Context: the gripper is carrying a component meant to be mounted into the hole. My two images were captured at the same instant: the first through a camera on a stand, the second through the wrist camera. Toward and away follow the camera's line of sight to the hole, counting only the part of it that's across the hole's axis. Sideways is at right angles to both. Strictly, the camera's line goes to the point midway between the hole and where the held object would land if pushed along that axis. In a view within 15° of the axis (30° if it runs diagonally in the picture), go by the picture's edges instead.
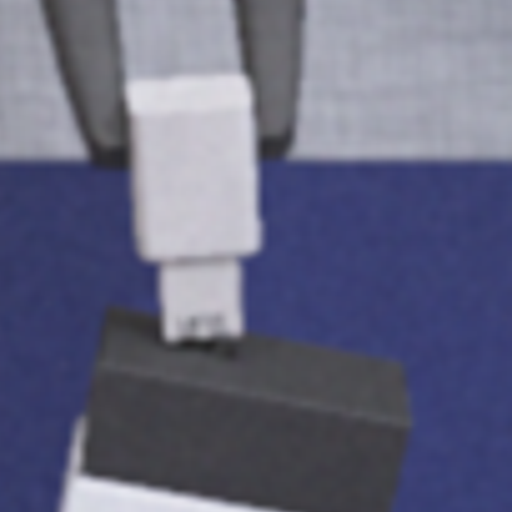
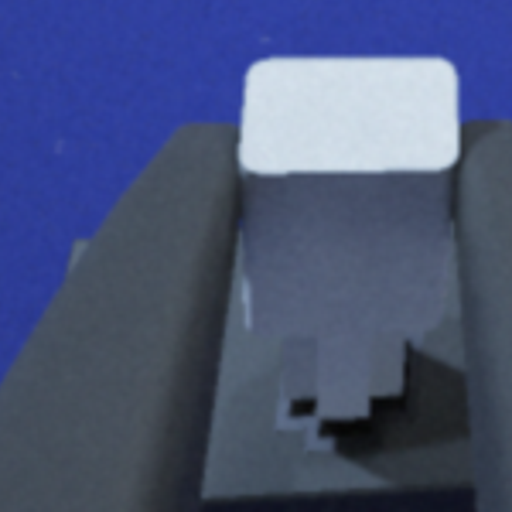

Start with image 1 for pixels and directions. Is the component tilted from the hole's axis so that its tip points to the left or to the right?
Right
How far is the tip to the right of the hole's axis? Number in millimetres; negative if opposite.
0.0
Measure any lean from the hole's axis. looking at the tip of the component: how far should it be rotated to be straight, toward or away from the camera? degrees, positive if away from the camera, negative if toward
-9.8°
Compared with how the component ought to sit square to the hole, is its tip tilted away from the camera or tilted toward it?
Away from the camera
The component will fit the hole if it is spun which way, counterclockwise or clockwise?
clockwise
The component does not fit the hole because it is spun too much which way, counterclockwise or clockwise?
counterclockwise
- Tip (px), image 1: (202, 327)
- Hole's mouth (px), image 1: (198, 344)
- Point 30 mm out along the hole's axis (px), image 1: (236, 164)
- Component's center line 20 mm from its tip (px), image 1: (195, 212)
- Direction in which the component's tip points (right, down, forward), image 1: [-0.01, 0.86, 0.51]
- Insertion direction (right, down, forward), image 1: [-0.24, 0.91, 0.34]
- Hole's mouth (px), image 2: (350, 378)
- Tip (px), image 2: (343, 367)
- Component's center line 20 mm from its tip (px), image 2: (347, 250)
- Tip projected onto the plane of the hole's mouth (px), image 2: (350, 378)
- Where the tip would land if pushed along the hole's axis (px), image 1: (198, 344)
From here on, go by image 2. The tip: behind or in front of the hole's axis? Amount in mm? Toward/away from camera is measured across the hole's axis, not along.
0.0 mm
